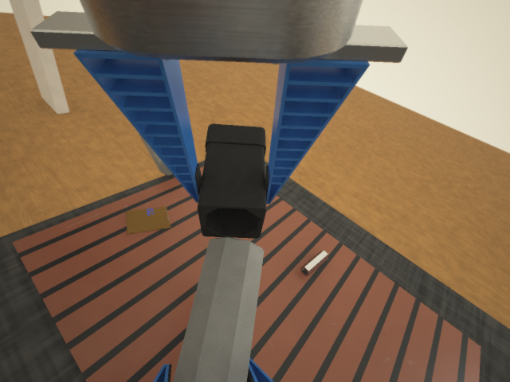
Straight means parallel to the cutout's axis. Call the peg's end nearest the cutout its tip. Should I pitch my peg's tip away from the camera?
Yes.
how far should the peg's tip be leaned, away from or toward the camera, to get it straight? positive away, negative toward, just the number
+6°
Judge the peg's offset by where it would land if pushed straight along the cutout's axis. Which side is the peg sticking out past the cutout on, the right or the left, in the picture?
right
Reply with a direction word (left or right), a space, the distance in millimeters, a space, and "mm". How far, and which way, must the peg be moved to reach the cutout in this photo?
left 3.8 mm
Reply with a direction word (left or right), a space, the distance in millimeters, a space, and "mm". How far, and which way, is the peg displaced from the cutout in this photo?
right 3.8 mm
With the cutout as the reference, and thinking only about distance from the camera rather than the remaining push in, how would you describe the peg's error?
Further from the camera than the target
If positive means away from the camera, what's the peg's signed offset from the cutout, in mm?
+9.6 mm
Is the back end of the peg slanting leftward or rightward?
It slants leftward.
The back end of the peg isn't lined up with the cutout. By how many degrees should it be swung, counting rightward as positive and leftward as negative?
+8°
